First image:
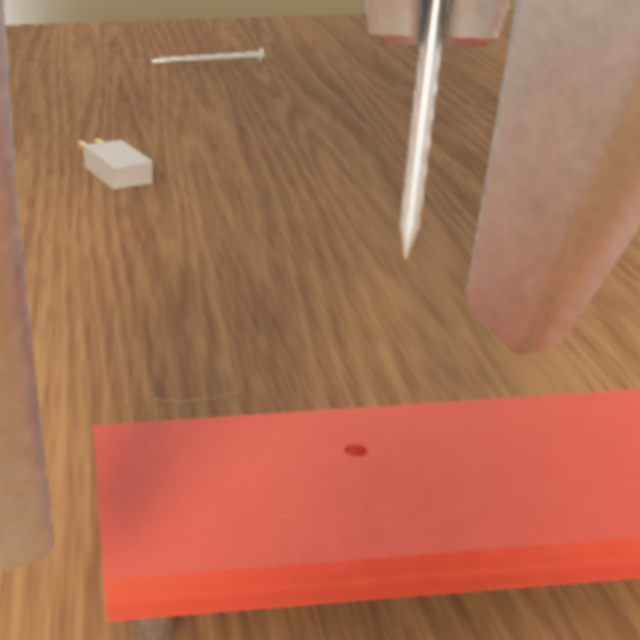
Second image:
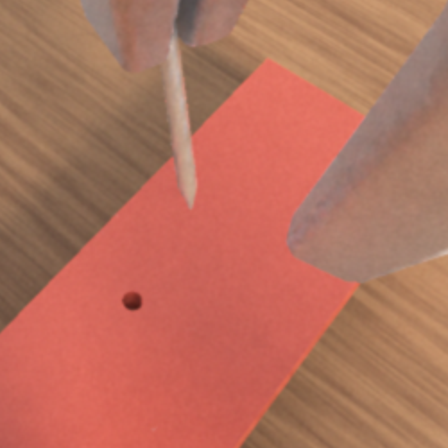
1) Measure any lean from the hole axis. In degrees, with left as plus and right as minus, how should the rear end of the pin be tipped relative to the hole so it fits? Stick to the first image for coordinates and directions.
+2°
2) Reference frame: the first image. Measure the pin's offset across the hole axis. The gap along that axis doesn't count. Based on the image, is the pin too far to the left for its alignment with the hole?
No
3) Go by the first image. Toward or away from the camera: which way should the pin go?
Away from the camera
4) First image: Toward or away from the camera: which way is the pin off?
Toward the camera
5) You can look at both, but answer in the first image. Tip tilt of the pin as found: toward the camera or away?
As found, the tip is tilted 22° toward the camera.
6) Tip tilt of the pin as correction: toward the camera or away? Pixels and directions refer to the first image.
As correction, the tip should be tilted 22° away from the camera.
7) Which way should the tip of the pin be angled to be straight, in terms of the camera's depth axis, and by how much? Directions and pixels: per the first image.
Away from the camera, 22°
